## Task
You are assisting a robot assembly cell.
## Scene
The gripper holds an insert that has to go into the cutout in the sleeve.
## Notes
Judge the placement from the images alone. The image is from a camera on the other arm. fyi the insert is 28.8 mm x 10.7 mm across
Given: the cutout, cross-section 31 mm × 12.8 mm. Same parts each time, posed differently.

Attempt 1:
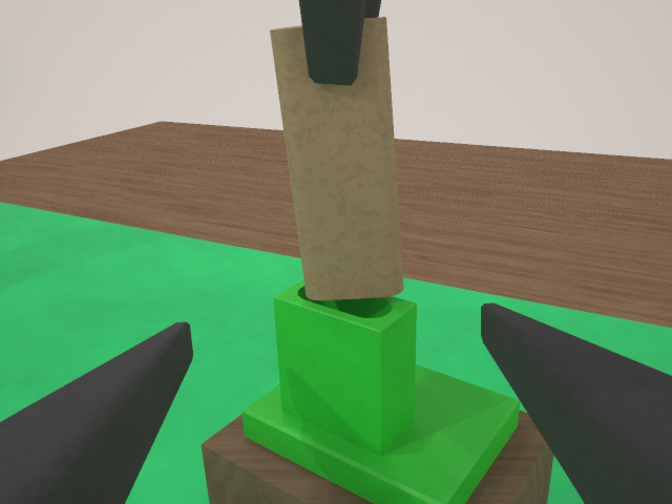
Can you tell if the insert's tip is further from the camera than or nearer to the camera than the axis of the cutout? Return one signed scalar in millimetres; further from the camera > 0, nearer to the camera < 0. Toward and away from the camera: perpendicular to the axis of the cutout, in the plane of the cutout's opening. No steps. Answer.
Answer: 2

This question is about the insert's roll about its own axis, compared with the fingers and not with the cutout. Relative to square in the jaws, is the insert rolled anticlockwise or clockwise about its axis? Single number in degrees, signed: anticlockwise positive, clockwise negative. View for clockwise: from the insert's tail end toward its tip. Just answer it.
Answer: 10

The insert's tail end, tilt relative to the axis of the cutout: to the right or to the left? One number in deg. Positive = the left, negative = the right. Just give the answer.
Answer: 4

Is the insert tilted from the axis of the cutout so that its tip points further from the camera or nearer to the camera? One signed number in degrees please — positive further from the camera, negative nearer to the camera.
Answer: 1

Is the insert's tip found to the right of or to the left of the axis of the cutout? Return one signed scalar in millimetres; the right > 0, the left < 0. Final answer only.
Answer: 3
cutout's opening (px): (343, 299)

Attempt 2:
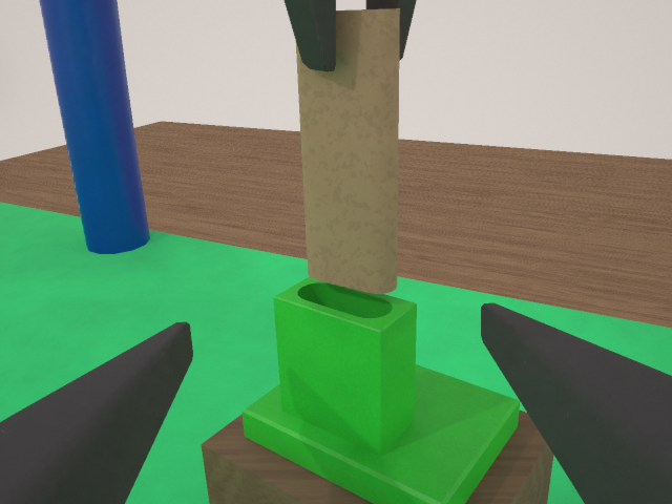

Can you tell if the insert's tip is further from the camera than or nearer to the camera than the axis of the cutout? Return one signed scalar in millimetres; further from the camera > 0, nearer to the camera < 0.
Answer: 4

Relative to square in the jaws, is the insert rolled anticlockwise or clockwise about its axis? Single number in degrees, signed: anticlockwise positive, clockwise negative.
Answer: 26

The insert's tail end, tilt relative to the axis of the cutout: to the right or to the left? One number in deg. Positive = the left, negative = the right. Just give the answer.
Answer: 0

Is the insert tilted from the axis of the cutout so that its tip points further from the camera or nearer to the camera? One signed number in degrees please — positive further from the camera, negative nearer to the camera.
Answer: 0

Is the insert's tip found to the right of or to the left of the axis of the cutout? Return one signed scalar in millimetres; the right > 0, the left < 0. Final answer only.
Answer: 2
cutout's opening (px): (343, 299)

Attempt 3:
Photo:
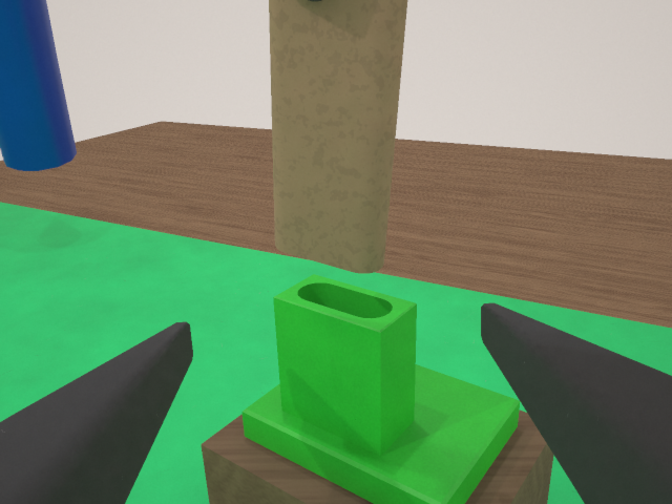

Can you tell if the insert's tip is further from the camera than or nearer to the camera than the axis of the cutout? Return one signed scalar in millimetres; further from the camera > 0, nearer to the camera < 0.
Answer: -19

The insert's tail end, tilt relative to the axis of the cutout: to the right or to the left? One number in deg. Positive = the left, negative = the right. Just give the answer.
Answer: -3

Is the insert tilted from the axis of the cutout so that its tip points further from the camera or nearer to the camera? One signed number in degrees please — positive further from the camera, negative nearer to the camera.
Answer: 10

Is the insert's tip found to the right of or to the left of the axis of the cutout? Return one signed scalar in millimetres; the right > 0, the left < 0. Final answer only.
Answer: -4
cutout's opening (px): (343, 299)

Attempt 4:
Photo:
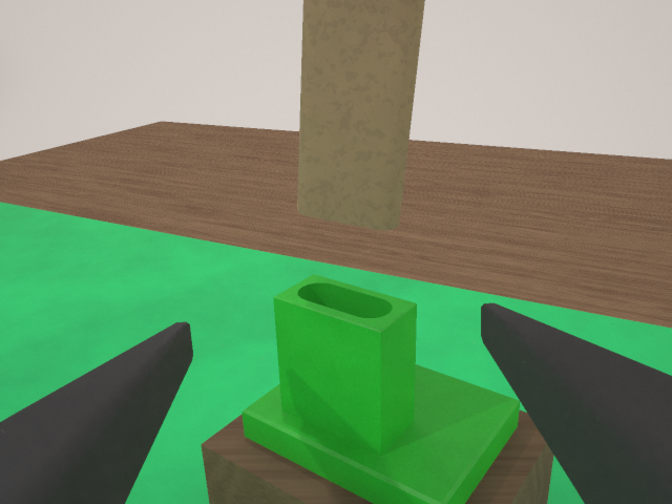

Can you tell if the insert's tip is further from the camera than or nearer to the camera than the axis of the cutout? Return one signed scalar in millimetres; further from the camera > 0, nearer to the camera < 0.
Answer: -1

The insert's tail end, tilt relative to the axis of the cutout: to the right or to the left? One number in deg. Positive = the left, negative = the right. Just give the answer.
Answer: -5

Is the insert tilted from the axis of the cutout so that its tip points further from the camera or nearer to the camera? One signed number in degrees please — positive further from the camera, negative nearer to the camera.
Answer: 5

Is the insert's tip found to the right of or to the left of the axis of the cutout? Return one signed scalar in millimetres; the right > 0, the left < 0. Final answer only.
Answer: 2
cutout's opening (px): (343, 299)

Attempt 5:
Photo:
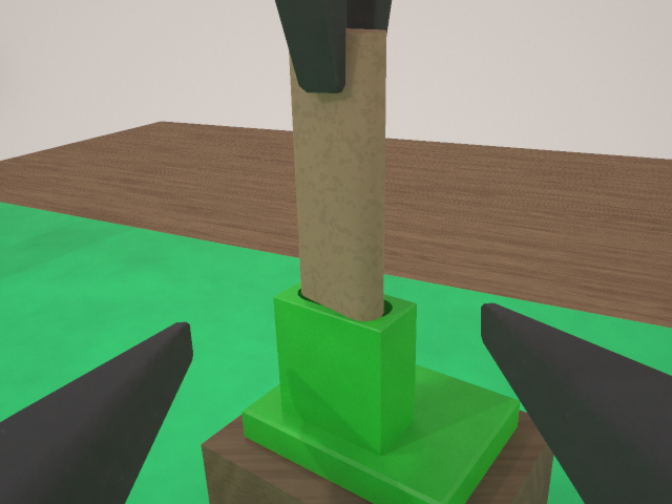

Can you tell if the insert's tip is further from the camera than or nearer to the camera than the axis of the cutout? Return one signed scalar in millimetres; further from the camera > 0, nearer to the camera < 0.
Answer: -2

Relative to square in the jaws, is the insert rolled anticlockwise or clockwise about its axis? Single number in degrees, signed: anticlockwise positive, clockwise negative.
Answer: -12

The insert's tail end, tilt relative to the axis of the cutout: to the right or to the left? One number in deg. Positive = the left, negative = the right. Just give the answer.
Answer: 0

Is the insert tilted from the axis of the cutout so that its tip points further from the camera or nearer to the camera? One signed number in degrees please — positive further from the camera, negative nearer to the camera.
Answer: 2

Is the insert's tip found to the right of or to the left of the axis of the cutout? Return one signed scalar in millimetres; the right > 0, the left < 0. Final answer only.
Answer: -1
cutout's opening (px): (343, 299)

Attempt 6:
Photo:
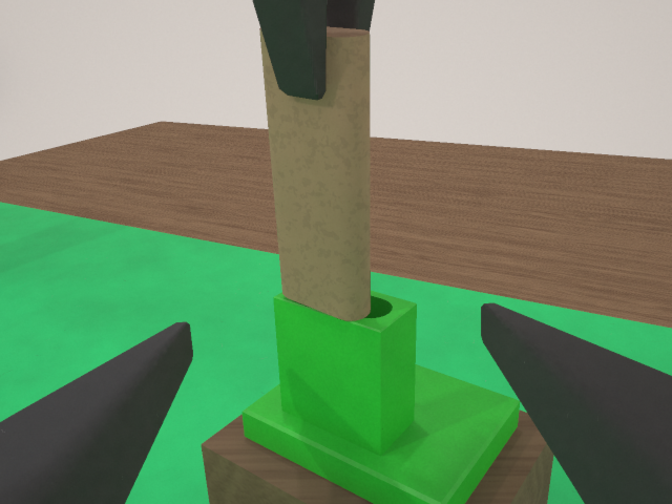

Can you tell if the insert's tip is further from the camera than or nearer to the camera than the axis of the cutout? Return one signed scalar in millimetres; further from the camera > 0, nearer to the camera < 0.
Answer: -3

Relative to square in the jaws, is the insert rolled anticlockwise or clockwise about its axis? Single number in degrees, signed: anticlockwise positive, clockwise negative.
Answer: 0

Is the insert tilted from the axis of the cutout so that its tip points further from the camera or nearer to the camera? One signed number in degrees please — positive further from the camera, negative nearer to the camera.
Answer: 7

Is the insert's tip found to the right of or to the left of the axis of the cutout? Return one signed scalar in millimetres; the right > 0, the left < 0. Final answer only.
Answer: -5
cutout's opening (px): (343, 299)

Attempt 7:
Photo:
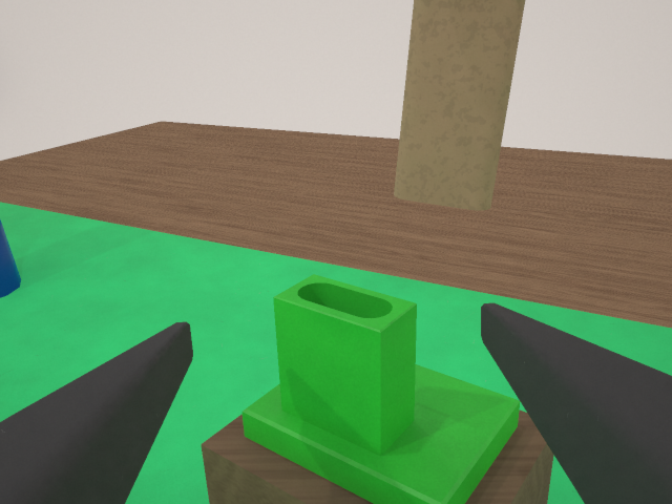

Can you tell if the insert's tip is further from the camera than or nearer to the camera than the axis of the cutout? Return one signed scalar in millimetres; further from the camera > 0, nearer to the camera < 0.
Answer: 18

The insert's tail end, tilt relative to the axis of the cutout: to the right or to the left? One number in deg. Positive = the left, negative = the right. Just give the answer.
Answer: -5

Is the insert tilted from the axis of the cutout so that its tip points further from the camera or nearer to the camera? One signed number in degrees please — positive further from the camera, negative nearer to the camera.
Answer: -1

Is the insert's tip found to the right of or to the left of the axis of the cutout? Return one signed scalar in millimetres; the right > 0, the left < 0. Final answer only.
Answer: 28
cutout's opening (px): (343, 299)

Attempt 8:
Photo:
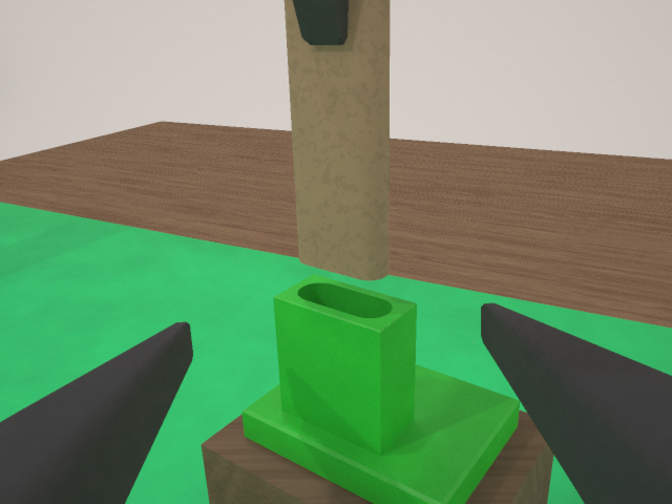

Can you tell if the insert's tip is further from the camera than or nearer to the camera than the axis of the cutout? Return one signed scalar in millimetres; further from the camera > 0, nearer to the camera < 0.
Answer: 0

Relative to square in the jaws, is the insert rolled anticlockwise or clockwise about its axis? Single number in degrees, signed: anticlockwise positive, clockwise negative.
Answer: 0

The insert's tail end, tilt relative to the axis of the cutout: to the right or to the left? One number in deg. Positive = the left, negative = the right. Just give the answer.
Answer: 0

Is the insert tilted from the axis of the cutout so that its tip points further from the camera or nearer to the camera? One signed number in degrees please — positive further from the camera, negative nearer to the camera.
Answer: 0

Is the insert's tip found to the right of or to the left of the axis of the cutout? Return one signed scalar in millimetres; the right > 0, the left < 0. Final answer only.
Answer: 0
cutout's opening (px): (343, 299)
